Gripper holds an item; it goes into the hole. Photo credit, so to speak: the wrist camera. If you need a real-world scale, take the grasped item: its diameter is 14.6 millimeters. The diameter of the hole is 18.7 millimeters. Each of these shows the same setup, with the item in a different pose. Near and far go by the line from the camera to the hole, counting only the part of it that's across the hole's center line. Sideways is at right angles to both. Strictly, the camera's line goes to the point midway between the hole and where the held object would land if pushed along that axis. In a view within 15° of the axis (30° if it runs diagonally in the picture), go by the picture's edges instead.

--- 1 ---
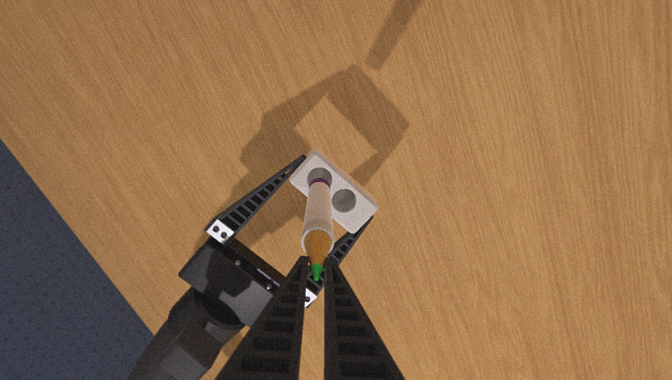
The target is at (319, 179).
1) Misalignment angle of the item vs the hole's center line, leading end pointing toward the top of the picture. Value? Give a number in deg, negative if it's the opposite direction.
0
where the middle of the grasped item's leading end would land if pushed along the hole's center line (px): (319, 179)
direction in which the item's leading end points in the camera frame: [-0.03, -0.26, 0.97]

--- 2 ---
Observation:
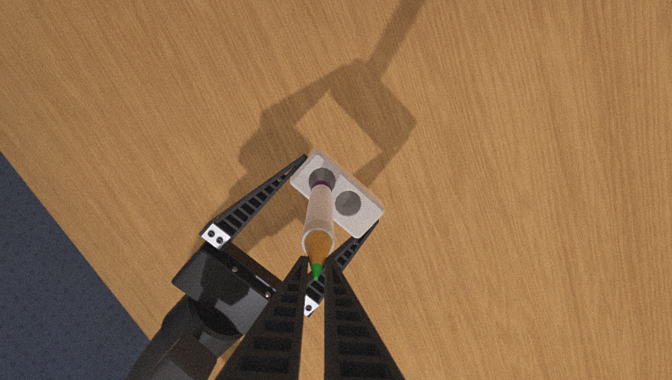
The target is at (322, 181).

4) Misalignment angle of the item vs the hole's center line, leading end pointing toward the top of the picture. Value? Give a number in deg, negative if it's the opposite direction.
-1
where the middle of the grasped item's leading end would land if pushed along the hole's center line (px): (321, 188)
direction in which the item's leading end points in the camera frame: [-0.02, -0.24, 0.97]

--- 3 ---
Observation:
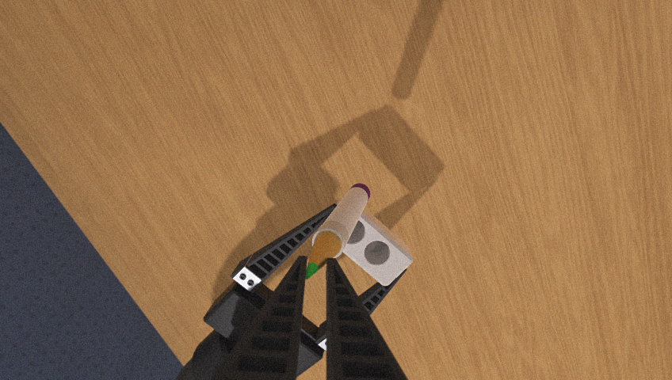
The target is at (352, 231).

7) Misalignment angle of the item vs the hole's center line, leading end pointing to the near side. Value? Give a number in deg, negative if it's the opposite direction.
-3
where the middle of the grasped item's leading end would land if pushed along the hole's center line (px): (359, 192)
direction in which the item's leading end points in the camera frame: [0.21, -0.23, 0.95]

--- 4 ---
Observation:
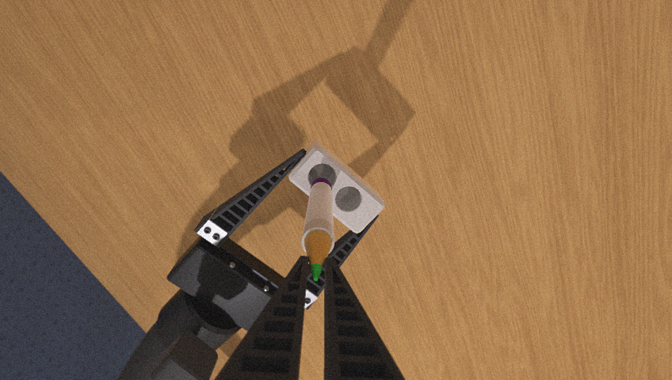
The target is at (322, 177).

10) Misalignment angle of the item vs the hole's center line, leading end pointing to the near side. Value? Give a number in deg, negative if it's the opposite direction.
-4
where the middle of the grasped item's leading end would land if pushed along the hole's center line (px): (321, 187)
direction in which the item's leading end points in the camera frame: [-0.02, -0.26, 0.97]

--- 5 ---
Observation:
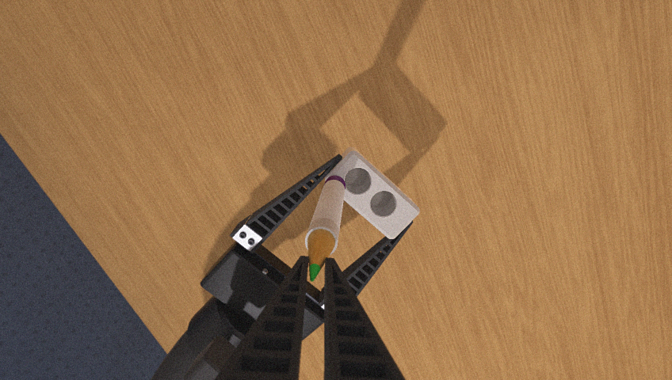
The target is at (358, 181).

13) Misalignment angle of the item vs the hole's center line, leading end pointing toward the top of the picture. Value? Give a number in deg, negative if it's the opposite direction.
2
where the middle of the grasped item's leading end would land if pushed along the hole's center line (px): (335, 184)
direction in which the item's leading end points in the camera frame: [0.06, -0.27, 0.96]

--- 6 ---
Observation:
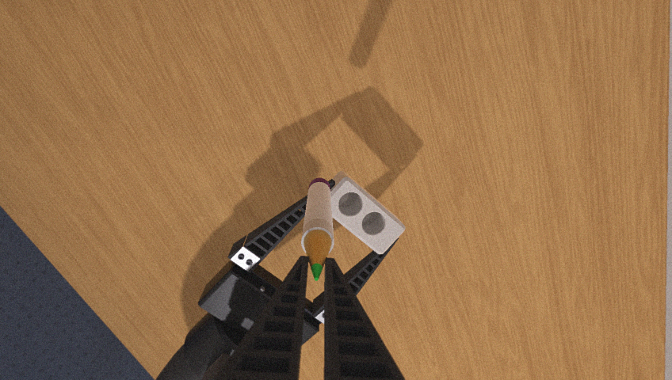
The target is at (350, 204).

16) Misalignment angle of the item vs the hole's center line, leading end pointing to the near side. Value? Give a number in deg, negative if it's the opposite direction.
-4
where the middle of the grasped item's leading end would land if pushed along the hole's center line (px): (316, 181)
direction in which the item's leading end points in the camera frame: [-0.03, -0.26, 0.97]

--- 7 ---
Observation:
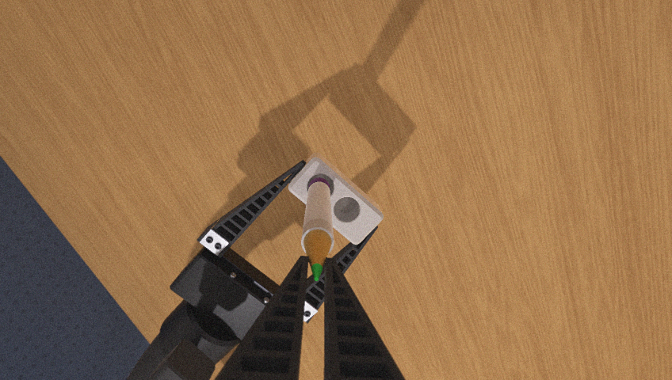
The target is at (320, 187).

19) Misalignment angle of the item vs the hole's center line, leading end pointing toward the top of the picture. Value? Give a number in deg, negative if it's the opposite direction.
0
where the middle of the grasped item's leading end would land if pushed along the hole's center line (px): (319, 186)
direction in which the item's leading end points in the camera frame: [-0.04, -0.26, 0.96]

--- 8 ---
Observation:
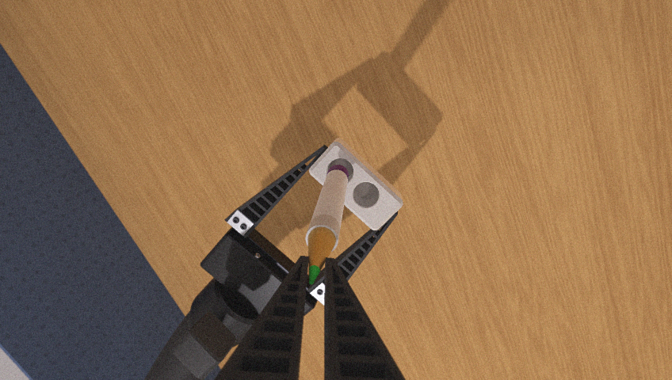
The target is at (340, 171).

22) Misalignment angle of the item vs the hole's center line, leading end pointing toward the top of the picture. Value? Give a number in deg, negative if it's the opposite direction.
5
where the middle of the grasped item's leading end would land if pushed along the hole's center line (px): (339, 171)
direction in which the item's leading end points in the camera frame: [0.08, -0.34, 0.94]
